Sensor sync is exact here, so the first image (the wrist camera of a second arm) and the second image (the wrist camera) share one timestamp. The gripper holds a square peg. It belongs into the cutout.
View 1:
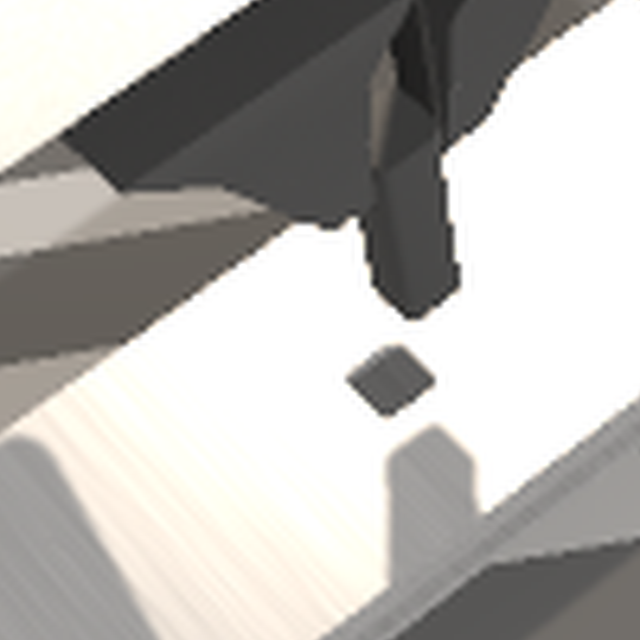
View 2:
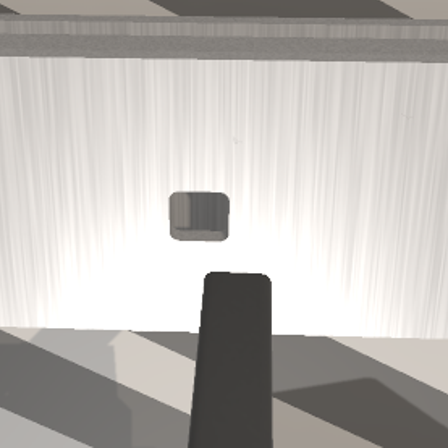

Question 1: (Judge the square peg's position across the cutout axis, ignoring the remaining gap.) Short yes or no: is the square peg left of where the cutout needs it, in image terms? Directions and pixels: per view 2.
No

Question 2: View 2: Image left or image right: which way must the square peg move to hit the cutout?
Image left

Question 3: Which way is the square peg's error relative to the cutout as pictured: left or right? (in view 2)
Right

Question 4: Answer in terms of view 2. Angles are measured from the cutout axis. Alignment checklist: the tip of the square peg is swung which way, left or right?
right

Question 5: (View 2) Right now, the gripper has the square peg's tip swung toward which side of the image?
Right

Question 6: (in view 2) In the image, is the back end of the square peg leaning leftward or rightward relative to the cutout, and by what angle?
Leftward, 3°
